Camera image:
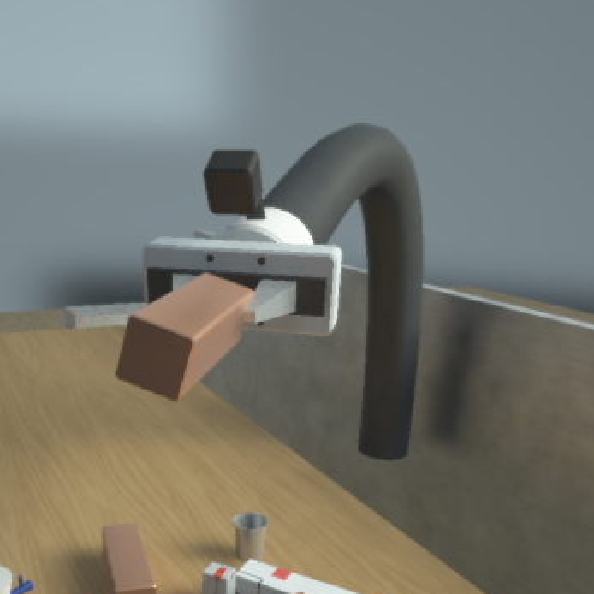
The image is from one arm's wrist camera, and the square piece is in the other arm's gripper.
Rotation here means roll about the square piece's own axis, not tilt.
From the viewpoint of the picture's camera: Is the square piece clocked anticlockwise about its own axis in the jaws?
No
